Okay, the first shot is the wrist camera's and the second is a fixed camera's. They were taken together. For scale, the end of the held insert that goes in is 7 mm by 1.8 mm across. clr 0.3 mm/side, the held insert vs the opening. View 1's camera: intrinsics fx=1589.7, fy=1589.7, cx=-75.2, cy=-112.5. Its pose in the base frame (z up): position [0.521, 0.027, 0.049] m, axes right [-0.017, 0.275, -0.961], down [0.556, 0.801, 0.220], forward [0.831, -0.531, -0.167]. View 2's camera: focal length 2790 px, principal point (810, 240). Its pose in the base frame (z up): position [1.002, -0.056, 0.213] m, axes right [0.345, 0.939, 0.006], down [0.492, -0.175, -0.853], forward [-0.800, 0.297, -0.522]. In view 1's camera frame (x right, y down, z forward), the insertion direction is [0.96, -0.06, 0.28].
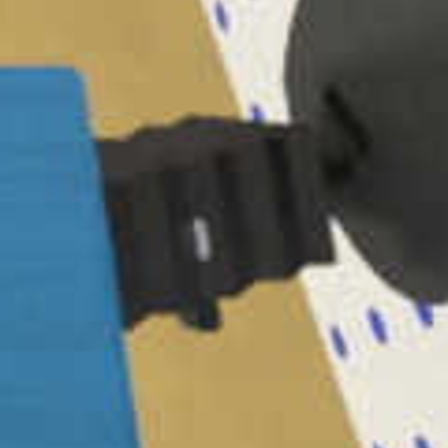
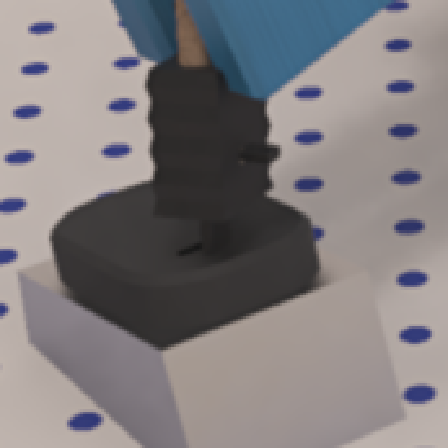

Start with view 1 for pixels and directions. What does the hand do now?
Tilt the held insert's back end 7° toward the top of the picture and 6° to the far side, pivoting on its tip. Turn it 38° clockwise, as seen from its back end. Move the held insert 3.4 mm toward the top of the picture and 3.0 mm to the near side. Then slide it straight in.
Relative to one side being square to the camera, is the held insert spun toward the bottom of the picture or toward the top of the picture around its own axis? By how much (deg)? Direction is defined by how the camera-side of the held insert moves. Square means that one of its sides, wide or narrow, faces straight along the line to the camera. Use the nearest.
Down, 14°
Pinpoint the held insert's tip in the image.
(328, 165)
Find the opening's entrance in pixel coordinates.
(346, 121)
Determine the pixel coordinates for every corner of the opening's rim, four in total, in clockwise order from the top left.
(328, 80), (372, 142), (364, 163), (321, 101)
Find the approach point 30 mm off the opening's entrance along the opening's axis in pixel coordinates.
(7, 160)
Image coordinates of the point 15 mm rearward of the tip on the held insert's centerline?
(179, 207)
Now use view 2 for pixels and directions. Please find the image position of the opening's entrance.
(200, 245)
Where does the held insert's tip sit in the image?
(217, 248)
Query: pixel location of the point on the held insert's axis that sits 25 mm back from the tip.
(208, 82)
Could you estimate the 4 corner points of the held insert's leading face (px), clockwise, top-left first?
(201, 254), (221, 240), (232, 241), (212, 255)
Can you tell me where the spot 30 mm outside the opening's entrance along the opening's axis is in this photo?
(158, 54)
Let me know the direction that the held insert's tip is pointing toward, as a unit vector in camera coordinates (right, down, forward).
[-0.01, 0.95, 0.30]
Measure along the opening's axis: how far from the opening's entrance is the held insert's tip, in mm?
0.6 mm
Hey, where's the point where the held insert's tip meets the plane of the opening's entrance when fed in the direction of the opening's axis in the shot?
(218, 251)
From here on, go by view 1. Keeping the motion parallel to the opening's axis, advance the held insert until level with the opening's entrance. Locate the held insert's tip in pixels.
(334, 164)
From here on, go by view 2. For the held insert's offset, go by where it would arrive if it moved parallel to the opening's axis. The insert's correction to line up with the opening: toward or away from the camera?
Away
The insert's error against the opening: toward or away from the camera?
Toward
